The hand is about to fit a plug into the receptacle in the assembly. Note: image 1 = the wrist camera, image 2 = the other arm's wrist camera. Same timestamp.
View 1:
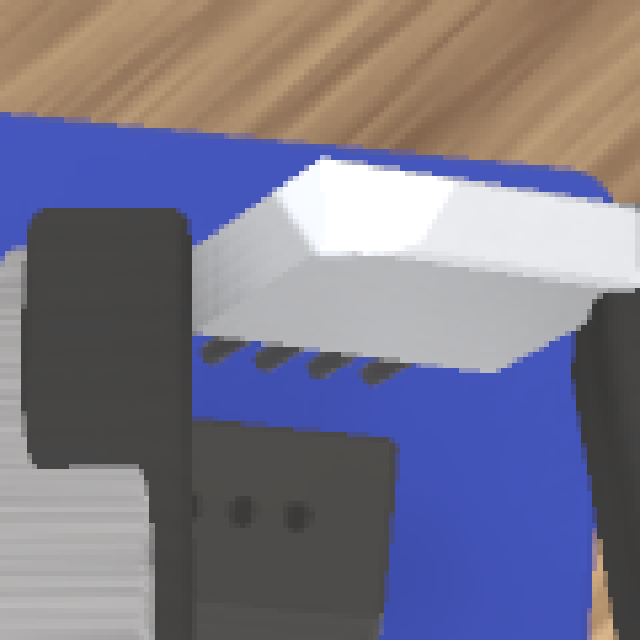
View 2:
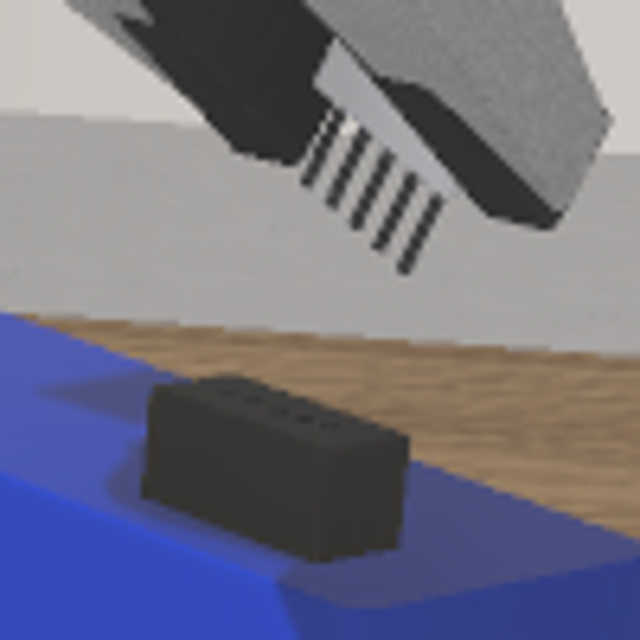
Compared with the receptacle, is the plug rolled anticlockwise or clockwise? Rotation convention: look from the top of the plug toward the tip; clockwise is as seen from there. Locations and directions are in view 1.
Anticlockwise
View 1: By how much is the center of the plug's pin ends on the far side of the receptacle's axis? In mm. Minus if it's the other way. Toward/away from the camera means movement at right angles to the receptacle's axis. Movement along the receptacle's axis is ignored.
+2.4
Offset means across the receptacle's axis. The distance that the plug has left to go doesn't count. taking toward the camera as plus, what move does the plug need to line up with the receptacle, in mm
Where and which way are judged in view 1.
+2.4 mm
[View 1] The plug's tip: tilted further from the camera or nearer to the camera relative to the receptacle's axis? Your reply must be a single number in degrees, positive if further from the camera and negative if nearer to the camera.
+1
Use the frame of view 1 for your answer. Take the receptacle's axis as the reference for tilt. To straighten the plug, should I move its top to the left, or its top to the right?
Top to the left
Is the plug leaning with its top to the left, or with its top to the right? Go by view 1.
Top to the right
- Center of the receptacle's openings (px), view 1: [187, 505]
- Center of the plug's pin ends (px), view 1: [264, 361]
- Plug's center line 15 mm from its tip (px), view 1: [429, 260]
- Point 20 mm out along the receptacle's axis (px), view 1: [187, 363]
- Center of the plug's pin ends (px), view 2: [354, 227]
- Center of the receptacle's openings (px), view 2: [279, 409]
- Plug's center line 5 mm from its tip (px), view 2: [382, 168]
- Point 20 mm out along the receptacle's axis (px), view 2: [305, 129]
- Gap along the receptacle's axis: 13.6 mm
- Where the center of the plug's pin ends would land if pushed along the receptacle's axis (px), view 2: [335, 415]
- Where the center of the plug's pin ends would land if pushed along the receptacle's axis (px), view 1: [259, 456]
